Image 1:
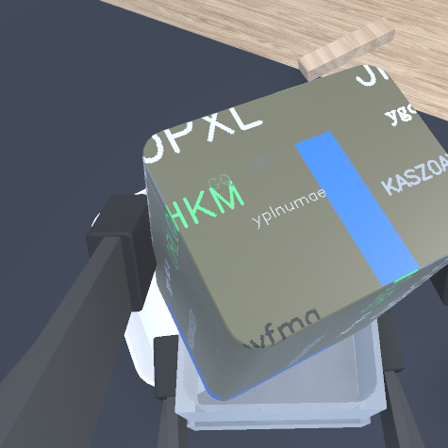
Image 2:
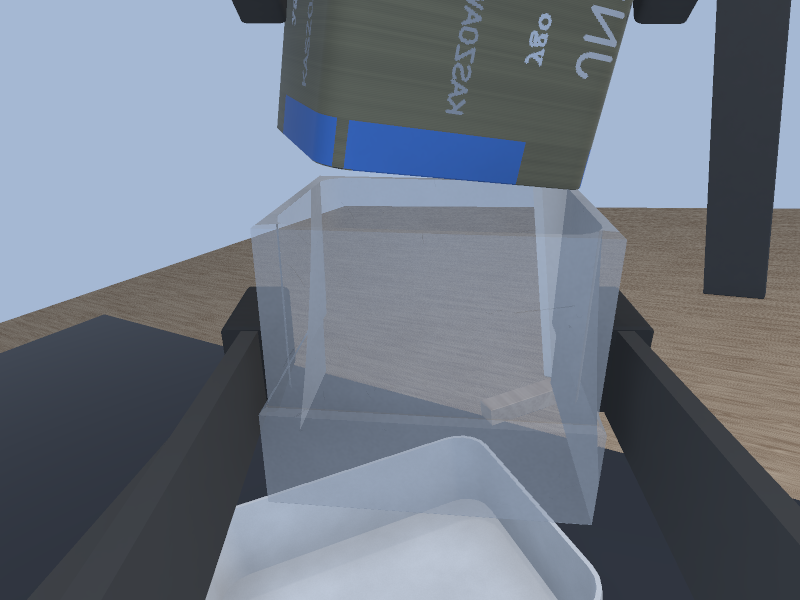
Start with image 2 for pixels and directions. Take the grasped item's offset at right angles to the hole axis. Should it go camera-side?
Yes.

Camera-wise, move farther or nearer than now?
Nearer

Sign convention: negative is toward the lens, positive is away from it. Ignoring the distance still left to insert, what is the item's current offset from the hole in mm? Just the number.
7

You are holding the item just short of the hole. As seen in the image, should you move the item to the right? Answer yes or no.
Yes

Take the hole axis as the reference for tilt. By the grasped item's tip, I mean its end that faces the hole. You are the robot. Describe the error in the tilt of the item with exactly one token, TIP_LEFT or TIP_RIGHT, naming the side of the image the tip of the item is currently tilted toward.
TIP_LEFT

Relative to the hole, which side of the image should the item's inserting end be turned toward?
Right
